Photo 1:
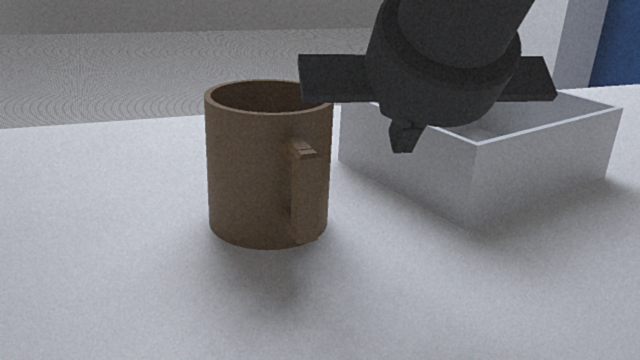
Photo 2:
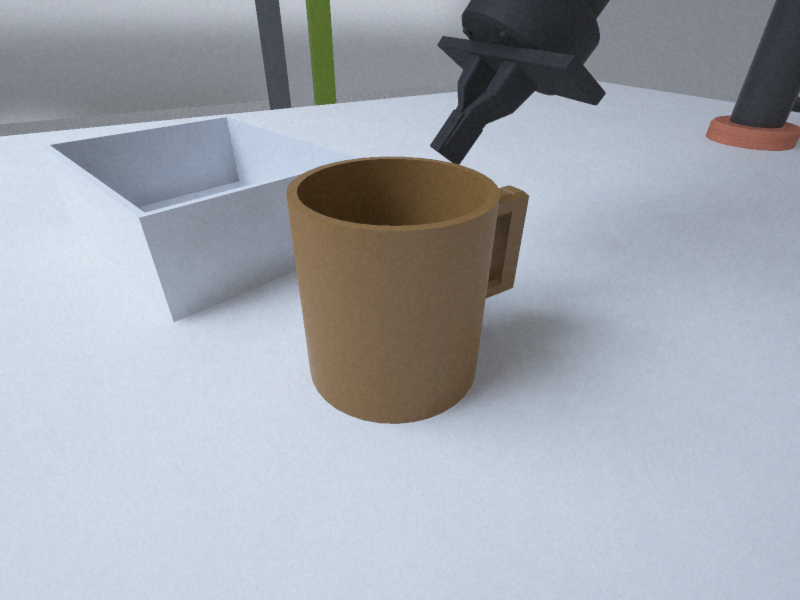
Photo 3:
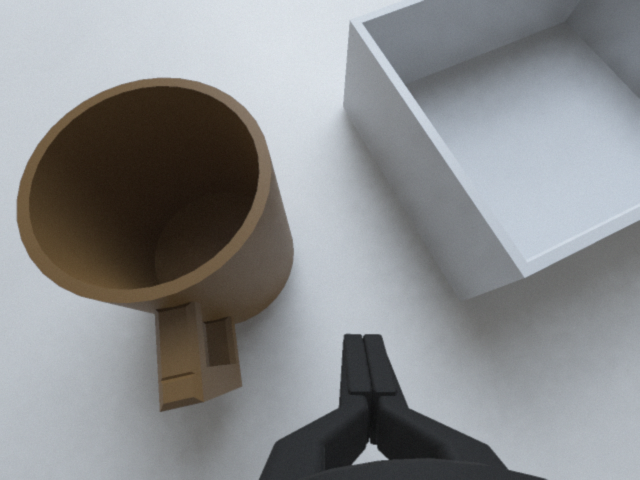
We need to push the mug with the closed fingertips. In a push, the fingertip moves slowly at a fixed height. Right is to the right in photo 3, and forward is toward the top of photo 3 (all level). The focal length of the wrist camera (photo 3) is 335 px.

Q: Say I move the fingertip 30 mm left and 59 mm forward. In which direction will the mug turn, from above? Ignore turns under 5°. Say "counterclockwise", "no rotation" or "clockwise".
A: counterclockwise

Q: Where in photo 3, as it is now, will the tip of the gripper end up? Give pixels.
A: (264, 168)

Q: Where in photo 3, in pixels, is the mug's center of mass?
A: (201, 244)

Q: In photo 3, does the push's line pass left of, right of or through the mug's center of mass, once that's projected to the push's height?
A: Right of it

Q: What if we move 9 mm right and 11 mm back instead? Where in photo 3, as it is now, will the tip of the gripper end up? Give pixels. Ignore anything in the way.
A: (395, 401)

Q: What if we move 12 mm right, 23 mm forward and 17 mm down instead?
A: (389, 287)

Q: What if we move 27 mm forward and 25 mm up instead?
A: (368, 231)
